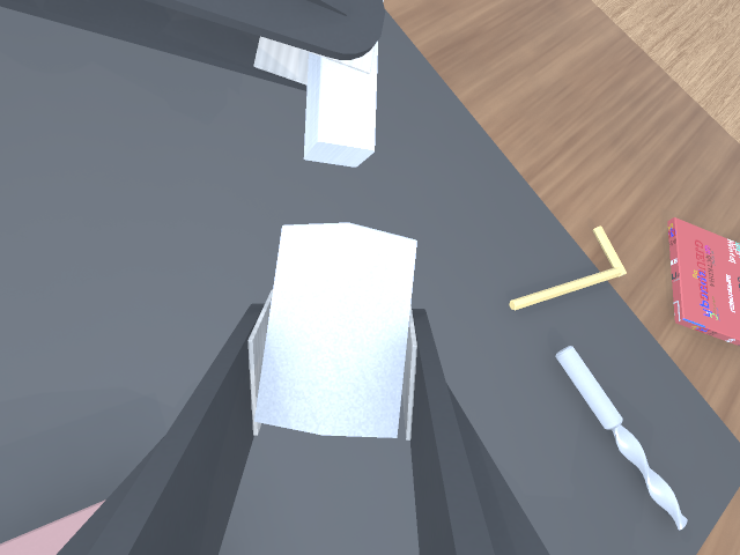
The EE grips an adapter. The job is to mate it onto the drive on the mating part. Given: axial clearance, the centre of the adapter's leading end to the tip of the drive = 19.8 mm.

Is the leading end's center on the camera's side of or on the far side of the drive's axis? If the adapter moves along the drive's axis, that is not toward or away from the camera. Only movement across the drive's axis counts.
Camera's side
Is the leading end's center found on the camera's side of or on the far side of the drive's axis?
Camera's side
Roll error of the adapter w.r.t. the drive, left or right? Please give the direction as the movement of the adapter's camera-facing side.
Left
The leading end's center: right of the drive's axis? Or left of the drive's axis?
Right
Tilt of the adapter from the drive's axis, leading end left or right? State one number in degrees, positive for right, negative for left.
5
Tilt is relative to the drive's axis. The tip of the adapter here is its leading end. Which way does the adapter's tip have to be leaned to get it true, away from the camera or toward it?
Toward
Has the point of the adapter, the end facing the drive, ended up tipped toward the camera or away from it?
Away from it
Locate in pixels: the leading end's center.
[350, 240]
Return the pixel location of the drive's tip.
[338, 155]
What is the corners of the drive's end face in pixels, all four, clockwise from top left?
[317, 141], [376, 150], [356, 167], [302, 159]
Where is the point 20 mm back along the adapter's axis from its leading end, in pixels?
[338, 338]
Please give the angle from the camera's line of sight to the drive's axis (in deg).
71
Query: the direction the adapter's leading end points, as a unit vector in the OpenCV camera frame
[0.11, -0.98, 0.16]
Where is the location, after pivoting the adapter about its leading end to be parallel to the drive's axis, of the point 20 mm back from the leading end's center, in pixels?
[347, 339]
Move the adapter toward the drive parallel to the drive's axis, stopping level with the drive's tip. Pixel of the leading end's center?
[354, 147]
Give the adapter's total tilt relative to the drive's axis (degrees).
5
